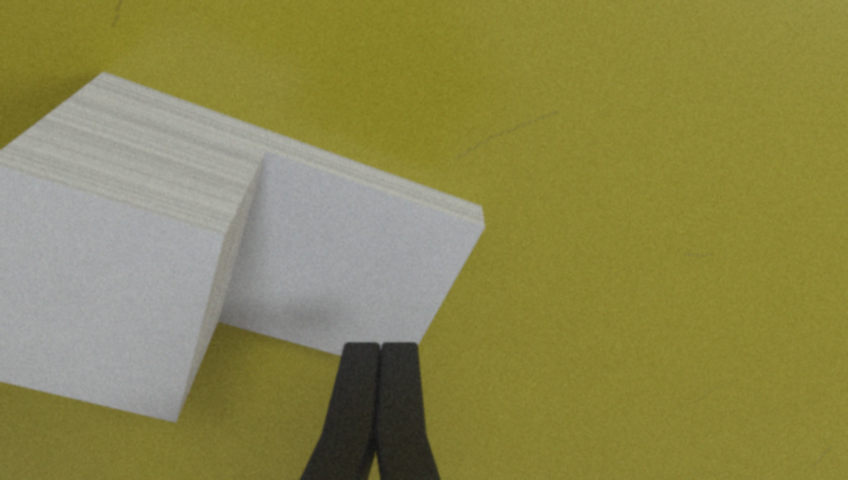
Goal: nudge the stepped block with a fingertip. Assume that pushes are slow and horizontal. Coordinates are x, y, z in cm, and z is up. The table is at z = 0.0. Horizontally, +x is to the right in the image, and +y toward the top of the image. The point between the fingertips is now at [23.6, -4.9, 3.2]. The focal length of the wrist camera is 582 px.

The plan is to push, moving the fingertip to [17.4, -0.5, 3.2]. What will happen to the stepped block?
It slides, and turns counterclockwise by about 25° (seen from above).

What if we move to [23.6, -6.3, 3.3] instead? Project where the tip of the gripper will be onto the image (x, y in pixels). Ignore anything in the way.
[383, 394]

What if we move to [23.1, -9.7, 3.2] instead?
[370, 468]
